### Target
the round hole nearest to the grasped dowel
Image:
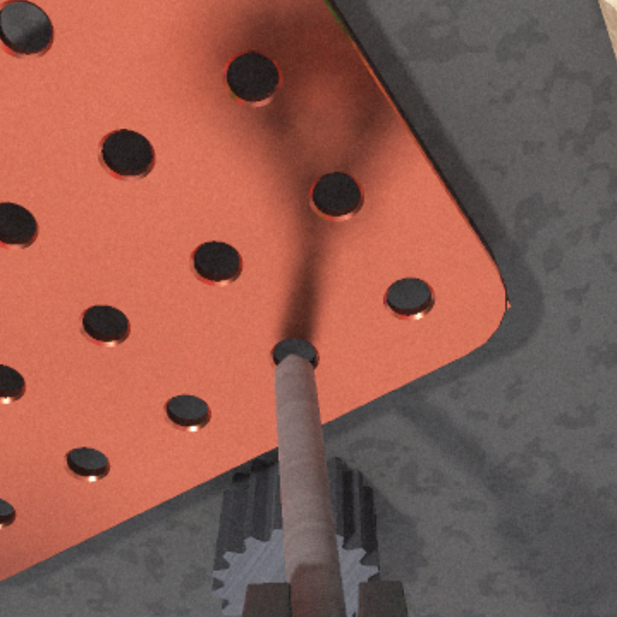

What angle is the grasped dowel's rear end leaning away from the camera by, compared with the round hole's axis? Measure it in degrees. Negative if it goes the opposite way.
-3
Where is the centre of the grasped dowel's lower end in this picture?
(292, 359)
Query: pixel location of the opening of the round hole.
(294, 358)
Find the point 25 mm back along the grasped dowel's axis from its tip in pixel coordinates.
(302, 456)
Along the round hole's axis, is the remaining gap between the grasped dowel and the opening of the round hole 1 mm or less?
Yes
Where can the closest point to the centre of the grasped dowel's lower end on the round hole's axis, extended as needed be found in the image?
(294, 359)
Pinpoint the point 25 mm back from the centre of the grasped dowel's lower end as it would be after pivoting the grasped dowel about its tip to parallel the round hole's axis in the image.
(287, 462)
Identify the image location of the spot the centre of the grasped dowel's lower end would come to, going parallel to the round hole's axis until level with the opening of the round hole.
(292, 358)
